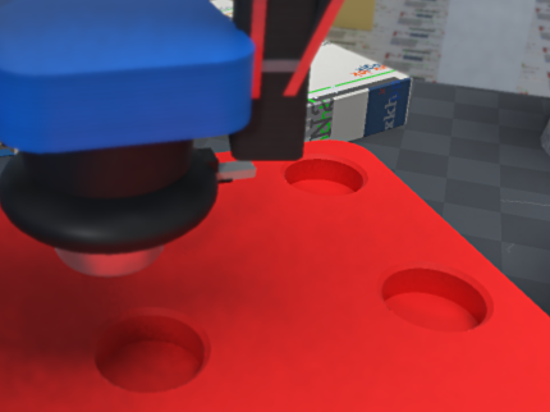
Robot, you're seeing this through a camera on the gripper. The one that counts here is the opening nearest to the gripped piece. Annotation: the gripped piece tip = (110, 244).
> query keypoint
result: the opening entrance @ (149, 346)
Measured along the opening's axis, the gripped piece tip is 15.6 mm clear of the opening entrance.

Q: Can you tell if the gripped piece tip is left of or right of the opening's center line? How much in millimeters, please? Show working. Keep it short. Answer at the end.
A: Lower end at (110, 244), opening at (149, 346)
Gap along the axis ≈ 15.6 mm
Pushed straight in, it lands at (113, 321)
Its miss has a component of 35.2 px left
Scale that way ≈ 6.03 px/mm
Offset = 35.2 / 6.03 = 5.8 mm
So: left, 5.8 mm

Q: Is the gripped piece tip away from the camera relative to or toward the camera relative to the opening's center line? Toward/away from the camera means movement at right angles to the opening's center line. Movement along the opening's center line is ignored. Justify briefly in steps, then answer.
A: Lower end at (110, 244), opening at (149, 346)
Gap along the axis ≈ 15.6 mm
Pushed straight in, it lands at (113, 321)
Its miss has a component of 27.6 px away from the camera
Scale that way ≈ 4.09 px/mm
Offset = 27.6 / 4.09 = 6.7 mm
So: away

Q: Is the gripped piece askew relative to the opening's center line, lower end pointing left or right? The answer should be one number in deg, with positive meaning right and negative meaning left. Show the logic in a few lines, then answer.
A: Lower end at (110, 244)
30 mm back along its center line: (107, 70)
If it were straight, that would be at (102, 70)
The difference has a component of 4.7 px right
At about 6.98 px/mm, that's 4.7 / 6.98 = 0.7 mm
Its back end leans asin(0.7 / 30) = 1° that way, so its lower end points left
So: -1

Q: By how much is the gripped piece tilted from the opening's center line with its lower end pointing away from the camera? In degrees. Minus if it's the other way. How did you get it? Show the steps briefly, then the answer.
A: If it were straight, the gripped piece would be seen about 56° from end-on
It's seen about 55° from end-on
Its back end leans 56 - 55 = 1° toward the camera, so its lower end points away from the camera
So: 1
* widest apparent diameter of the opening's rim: 111 px
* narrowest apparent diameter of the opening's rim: 77 px
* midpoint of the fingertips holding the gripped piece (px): (111, 147)
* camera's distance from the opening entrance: 12.8 cm
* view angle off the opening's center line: 48°
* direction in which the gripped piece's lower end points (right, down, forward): [-0.02, 0.90, 0.43]
